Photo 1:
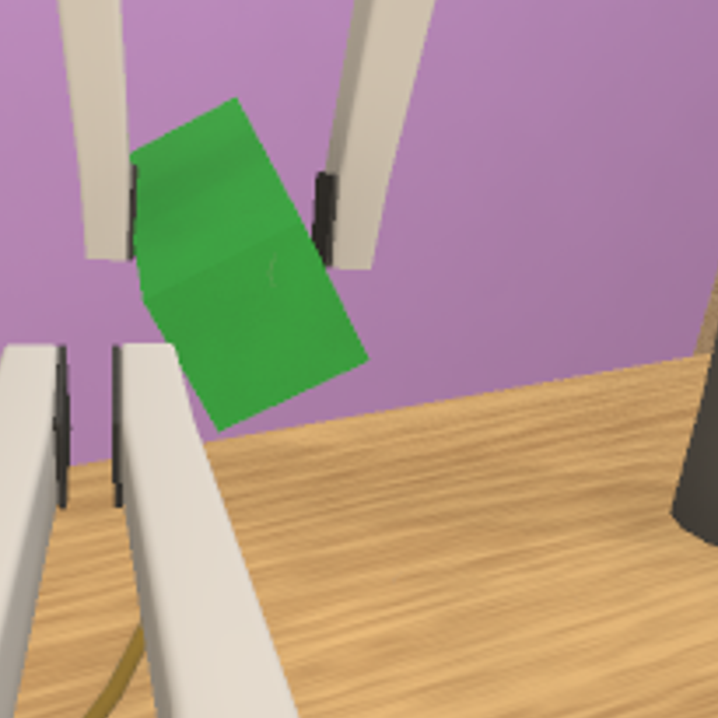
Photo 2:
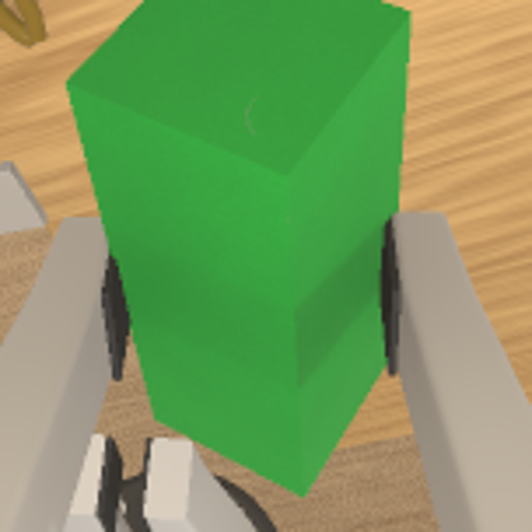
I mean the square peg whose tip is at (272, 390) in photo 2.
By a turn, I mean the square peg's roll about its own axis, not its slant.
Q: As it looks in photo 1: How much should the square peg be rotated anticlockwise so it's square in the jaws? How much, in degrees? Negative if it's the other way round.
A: -31
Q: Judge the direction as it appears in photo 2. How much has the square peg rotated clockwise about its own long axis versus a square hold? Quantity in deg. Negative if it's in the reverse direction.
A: 31
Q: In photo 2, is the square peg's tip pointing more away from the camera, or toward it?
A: away
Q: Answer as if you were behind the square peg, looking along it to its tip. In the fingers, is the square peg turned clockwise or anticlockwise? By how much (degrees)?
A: clockwise, 31°
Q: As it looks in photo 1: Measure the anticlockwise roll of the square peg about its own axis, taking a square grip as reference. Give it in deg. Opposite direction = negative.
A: 31
